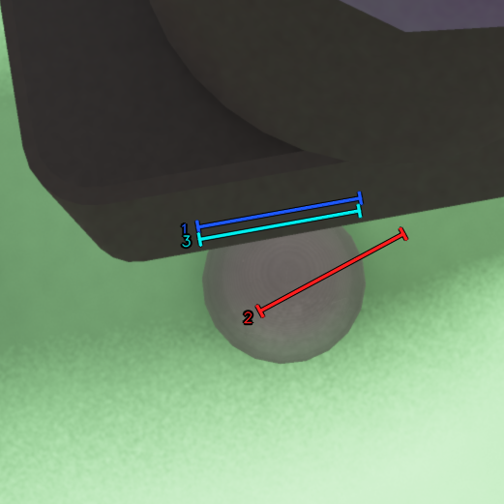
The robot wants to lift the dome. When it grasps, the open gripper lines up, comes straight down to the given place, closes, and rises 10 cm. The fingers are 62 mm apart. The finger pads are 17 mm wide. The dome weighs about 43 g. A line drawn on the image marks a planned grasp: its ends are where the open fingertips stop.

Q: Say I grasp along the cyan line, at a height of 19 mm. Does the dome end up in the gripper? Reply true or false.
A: false
